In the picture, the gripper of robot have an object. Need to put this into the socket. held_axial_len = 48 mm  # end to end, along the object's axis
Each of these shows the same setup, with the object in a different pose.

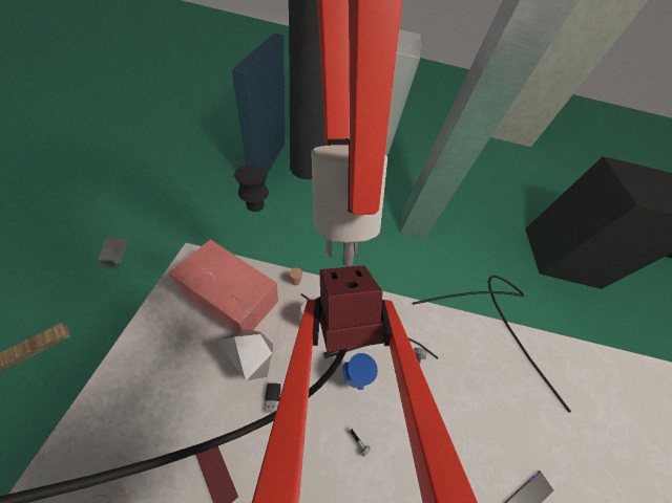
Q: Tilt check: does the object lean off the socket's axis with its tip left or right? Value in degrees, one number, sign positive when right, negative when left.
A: -1
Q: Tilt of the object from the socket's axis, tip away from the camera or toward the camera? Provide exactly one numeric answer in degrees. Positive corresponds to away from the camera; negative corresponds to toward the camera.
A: 7
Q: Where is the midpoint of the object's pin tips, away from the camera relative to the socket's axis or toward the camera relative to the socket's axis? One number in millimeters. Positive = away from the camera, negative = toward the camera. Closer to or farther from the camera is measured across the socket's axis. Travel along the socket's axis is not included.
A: -0.6
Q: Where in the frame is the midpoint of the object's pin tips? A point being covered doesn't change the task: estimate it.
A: (344, 257)
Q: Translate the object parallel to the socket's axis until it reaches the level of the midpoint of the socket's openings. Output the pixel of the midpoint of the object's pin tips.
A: (344, 279)
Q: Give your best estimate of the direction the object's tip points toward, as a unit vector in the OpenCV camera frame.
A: [-0.01, 0.87, 0.49]

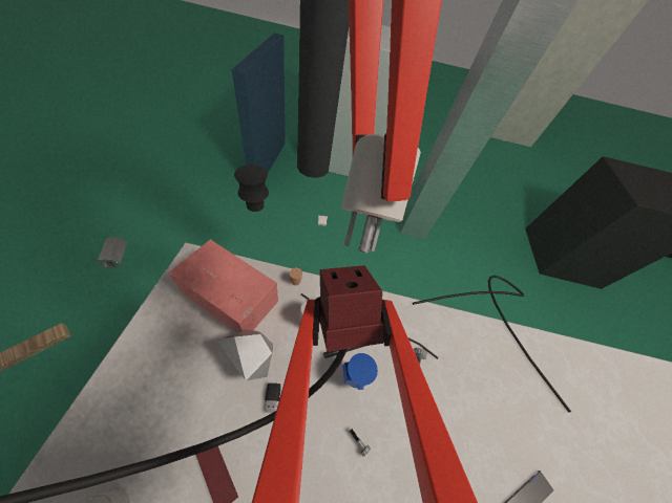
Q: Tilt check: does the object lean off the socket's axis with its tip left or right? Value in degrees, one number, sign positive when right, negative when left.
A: -13
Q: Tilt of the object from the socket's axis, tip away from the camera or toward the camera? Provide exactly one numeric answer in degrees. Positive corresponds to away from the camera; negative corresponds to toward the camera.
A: -15
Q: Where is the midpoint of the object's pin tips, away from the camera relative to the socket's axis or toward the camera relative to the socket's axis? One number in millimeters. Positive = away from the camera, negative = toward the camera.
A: 1.8
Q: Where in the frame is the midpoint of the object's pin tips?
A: (360, 249)
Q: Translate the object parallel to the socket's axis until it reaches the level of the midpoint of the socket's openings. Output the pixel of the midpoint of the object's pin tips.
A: (359, 277)
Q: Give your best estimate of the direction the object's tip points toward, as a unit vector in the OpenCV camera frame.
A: [-0.23, 0.96, 0.14]

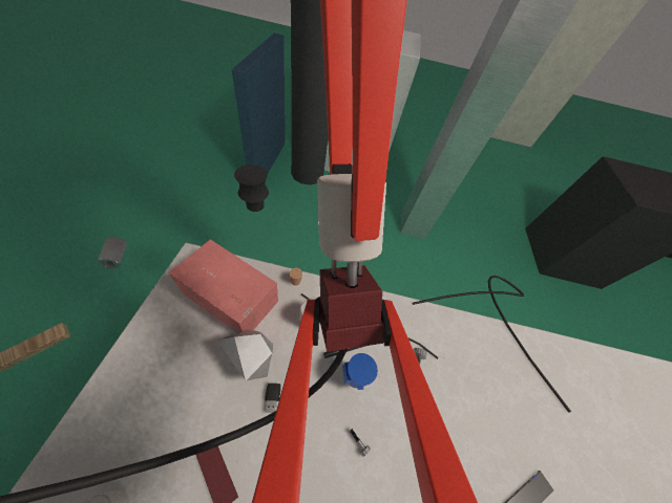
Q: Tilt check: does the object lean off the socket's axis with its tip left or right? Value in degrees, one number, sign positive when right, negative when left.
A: 0
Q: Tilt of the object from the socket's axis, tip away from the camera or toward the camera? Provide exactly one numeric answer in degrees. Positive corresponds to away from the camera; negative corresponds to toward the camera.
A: 0
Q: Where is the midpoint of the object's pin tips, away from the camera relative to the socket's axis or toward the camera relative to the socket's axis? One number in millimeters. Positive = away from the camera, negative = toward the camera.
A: 0.0
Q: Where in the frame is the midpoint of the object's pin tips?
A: (348, 278)
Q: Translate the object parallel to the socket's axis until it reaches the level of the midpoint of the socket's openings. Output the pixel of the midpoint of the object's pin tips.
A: (348, 278)
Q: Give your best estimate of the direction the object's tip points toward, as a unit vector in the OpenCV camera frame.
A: [0.00, 0.92, 0.39]

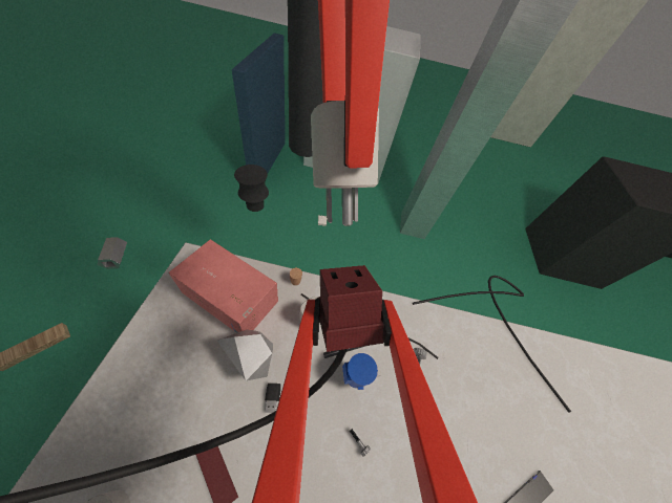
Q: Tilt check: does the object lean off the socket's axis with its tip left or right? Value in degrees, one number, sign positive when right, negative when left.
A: 1
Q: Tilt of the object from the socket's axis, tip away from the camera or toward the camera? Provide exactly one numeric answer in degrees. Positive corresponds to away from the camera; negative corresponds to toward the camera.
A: -8
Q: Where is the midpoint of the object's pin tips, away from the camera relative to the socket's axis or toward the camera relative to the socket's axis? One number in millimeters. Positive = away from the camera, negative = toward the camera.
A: 5.2
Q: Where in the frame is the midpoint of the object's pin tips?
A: (344, 223)
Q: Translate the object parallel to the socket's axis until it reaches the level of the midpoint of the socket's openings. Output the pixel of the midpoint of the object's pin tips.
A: (344, 274)
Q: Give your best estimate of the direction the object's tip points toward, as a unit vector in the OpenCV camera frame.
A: [0.02, 0.97, 0.26]
